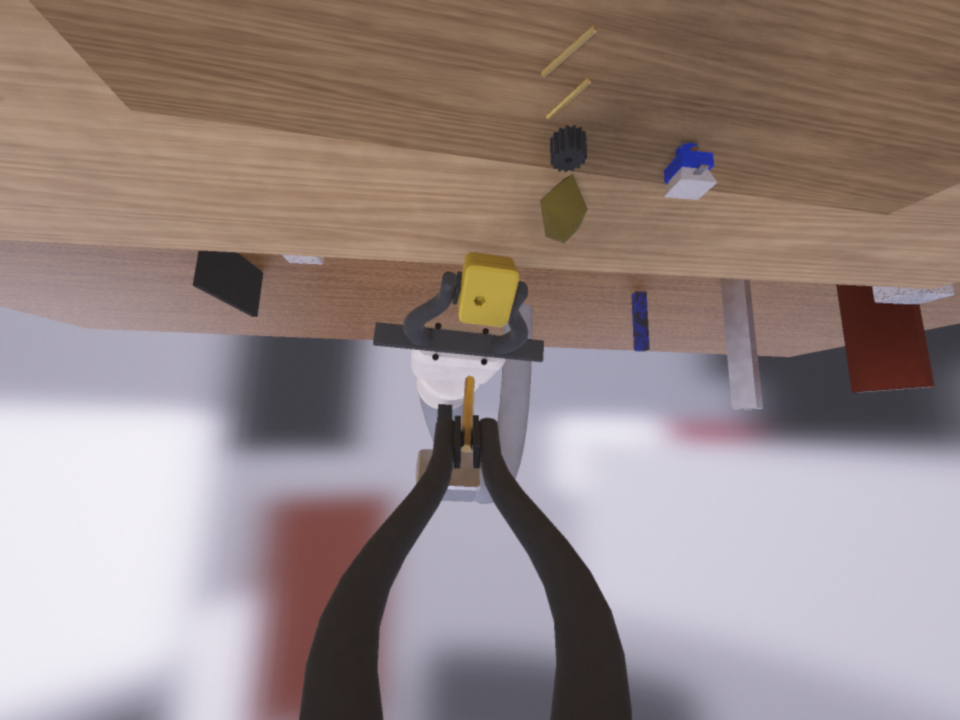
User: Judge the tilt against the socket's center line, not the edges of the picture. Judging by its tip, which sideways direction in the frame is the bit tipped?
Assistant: Right

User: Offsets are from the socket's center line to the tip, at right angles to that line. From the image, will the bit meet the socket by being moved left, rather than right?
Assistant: No

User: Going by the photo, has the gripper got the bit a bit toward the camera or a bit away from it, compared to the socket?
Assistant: A bit away from the camera, 22.4 mm.

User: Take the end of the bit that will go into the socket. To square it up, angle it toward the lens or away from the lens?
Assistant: Toward the lens
